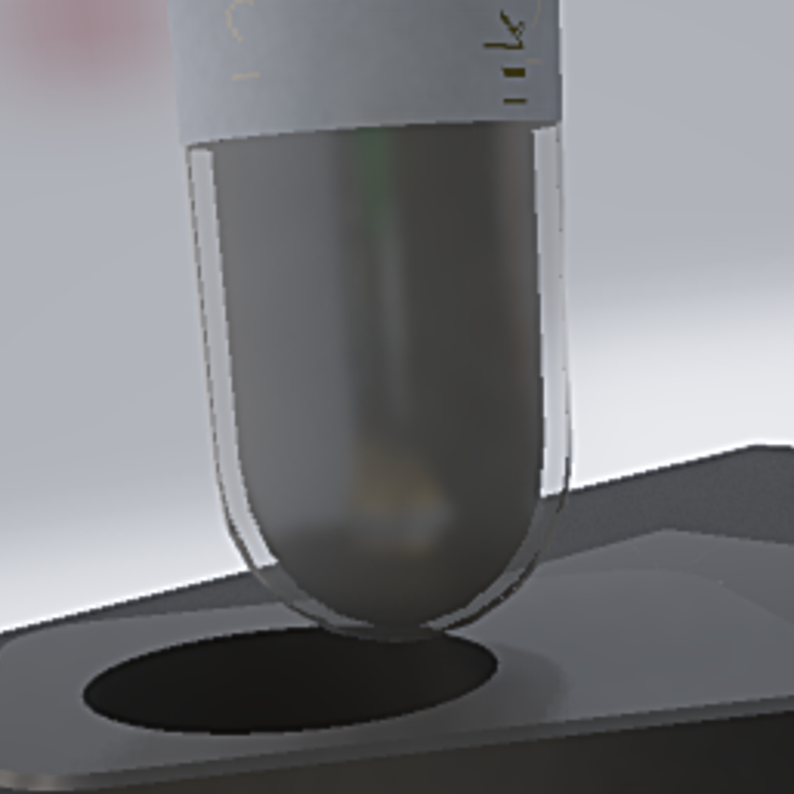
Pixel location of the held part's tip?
(403, 633)
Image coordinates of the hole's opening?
(291, 673)
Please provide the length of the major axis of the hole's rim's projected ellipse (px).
415
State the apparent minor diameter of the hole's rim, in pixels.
104
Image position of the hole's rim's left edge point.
(84, 688)
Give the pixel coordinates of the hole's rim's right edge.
(497, 658)
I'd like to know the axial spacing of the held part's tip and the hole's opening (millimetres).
1.5
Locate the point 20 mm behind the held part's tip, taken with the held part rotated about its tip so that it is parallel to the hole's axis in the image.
(382, 296)
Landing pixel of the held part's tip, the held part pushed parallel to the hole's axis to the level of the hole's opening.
(405, 657)
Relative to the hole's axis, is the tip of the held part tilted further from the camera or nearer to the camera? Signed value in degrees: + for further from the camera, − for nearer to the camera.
0
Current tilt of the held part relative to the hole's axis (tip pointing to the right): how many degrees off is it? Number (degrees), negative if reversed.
0
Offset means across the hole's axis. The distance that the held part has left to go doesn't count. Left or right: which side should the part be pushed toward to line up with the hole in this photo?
left
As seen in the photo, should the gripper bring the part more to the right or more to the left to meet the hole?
It should bring it more to the left.
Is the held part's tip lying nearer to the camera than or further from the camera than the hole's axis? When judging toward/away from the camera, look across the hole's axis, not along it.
further
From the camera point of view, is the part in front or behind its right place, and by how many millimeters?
Behind, 1.9 mm
